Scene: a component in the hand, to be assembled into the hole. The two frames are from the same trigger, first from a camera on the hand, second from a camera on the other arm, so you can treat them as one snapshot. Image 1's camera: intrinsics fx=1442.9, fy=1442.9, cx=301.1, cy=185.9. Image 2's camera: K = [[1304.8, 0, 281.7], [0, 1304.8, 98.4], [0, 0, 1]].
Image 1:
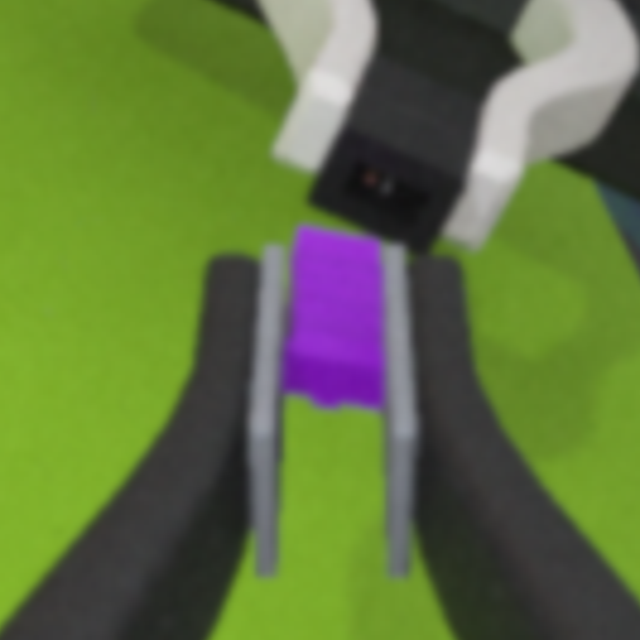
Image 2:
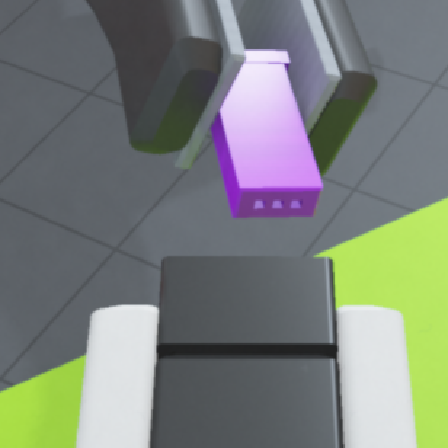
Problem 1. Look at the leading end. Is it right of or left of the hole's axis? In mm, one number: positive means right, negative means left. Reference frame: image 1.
-3.4
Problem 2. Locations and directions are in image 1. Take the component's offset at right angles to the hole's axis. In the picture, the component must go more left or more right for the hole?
More right
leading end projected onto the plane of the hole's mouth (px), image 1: [354, 192]
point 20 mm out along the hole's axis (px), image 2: [248, 150]
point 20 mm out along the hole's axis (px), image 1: [357, 280]
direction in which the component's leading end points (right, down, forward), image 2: [0.21, 0.66, -0.73]
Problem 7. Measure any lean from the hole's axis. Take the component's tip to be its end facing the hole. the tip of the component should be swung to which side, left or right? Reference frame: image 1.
right
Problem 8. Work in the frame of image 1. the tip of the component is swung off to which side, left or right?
left
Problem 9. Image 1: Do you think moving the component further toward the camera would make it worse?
No
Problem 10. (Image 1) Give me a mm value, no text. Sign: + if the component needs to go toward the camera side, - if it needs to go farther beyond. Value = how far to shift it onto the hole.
1.1
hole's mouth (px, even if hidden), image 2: [247, 296]
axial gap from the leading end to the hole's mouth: 13.5 mm
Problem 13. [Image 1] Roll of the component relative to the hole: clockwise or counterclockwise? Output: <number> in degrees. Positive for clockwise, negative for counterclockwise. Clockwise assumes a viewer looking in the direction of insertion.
-10
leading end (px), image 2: [278, 204]
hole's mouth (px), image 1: [385, 193]
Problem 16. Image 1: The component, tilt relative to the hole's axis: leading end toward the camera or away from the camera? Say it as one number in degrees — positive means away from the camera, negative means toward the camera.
-2
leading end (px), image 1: [334, 248]
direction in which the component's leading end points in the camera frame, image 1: [0.02, -0.52, 0.85]
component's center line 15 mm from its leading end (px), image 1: [334, 333]
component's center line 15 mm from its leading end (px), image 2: [251, 109]
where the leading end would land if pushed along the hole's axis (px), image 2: [280, 306]
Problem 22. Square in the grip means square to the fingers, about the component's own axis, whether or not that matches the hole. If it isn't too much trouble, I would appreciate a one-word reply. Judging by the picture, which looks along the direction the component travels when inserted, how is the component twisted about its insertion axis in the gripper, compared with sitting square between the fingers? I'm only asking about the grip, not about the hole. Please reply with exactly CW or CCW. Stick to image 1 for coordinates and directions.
CW
